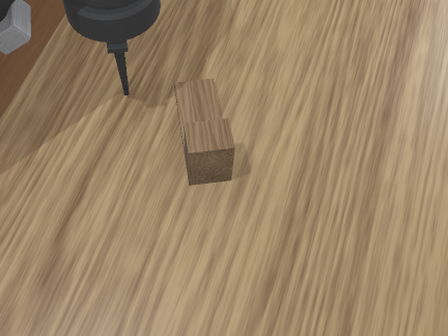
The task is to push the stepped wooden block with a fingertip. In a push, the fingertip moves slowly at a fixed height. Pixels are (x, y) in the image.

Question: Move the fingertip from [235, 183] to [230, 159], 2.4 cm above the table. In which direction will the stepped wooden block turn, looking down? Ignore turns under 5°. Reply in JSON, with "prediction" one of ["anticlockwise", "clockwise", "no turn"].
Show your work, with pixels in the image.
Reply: In the image, it goes mostly up.
The center of mass is at [205, 140].
The push's line passes right of the center of mass.
Pushing up, right of the center of mass, turns it counterclockwise.
Answer: {"prediction": "anticlockwise"}
